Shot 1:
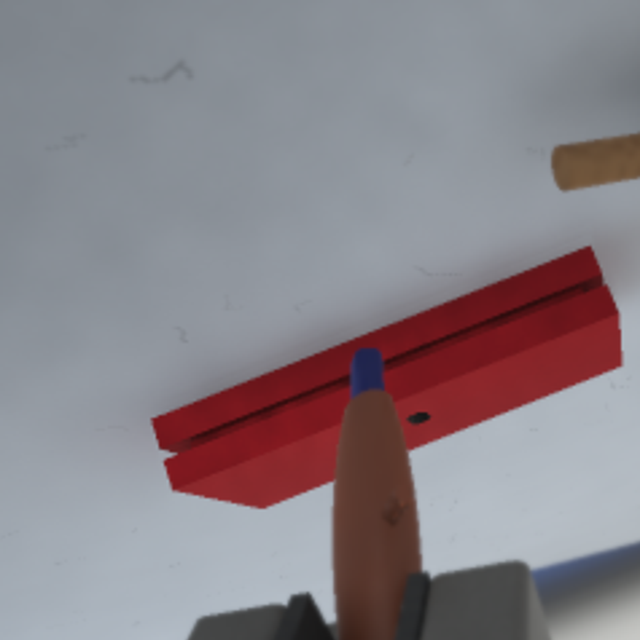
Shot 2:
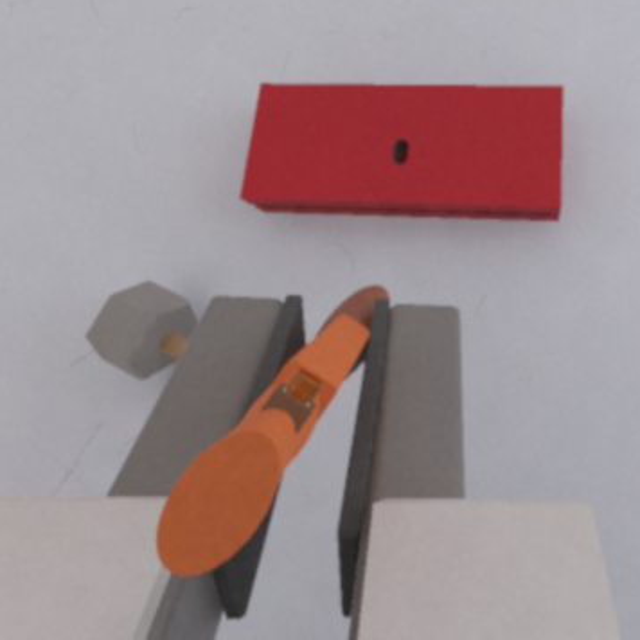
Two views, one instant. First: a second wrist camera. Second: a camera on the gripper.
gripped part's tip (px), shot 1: [365, 359]

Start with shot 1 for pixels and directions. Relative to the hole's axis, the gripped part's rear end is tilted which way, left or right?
left

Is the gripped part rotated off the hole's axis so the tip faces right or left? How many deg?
right, 14°

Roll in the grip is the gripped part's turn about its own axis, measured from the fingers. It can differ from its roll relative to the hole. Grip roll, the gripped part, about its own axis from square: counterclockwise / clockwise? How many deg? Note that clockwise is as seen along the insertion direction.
clockwise, 31°
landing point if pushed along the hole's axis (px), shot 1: [360, 344]
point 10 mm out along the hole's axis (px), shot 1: [440, 476]
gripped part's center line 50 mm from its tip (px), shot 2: [319, 373]
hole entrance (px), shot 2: [400, 151]
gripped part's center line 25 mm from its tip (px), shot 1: [377, 571]
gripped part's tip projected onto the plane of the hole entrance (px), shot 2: [369, 314]

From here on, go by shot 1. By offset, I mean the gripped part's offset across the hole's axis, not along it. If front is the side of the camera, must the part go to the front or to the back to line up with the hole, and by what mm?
To the back, 34.8 mm.

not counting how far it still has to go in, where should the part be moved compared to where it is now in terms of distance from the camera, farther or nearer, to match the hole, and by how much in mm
farther, 34.8 mm
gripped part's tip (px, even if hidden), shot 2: [366, 313]

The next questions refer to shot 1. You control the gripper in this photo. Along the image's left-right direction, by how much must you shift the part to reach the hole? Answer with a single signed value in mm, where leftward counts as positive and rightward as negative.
-3.9 mm

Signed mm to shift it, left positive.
-3.9 mm
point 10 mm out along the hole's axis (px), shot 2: [389, 132]

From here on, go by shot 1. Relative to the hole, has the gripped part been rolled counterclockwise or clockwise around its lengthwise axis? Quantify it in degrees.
clockwise, 31°
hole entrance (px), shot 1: [419, 418]

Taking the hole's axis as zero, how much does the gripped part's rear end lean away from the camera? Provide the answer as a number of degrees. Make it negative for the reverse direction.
-10

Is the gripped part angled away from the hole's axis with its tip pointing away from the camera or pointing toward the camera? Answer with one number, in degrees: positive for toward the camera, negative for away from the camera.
-10

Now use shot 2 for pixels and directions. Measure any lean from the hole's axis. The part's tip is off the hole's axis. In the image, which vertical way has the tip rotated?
Up
